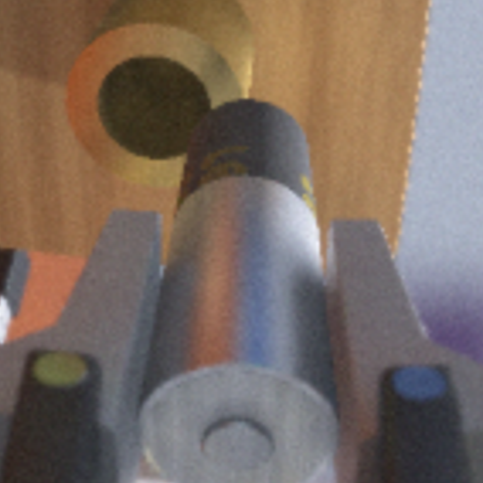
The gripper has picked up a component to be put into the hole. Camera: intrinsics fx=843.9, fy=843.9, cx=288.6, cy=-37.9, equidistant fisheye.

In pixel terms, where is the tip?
[247, 153]

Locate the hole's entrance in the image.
[153, 109]

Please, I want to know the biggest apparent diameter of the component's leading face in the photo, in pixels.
120

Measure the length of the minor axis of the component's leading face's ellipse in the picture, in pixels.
107

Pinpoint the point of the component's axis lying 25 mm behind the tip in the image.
[245, 225]

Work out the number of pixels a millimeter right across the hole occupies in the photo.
5.4

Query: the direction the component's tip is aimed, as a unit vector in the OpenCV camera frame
[-0.03, -0.22, 0.98]

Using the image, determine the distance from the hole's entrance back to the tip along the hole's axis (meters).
0.0090

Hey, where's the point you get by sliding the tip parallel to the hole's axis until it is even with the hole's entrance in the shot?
[250, 129]

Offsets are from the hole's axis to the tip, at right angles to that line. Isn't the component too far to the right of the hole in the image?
Yes

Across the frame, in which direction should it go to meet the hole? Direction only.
left

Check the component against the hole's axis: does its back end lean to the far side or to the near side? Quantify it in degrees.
4° to the near side

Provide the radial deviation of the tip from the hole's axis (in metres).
0.0182
